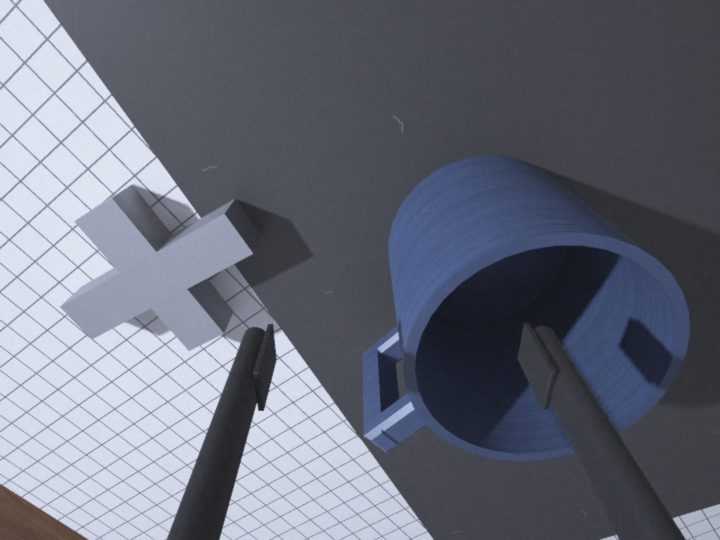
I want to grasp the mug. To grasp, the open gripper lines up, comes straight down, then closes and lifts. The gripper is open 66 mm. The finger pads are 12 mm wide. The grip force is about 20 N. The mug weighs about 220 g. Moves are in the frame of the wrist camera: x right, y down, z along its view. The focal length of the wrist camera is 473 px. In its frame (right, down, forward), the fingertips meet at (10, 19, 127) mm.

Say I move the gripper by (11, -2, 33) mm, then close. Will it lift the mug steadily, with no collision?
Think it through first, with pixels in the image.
Open fingertips: (326, 322) and (520, 321)
Their height above the table: 61 mm
Way in: clear.
The fingers overlap it by 23 mm from their tips.
Width at the pads: 4 mm
Once gripped, the pads press on it head-on.
Weight: about 220 g
Center of mass: (488, 292), 35 mm horizontally from the middle of where it's gripped
The pads can hold that.
Answer: Yes

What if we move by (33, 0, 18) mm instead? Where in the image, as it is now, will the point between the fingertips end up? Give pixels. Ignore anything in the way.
(500, 332)

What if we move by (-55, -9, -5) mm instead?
(187, 311)

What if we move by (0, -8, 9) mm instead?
(393, 307)

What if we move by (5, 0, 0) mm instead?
(417, 341)

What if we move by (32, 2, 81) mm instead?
(455, 319)

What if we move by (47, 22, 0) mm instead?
(572, 424)

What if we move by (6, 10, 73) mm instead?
(397, 338)

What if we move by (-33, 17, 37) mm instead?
(293, 373)
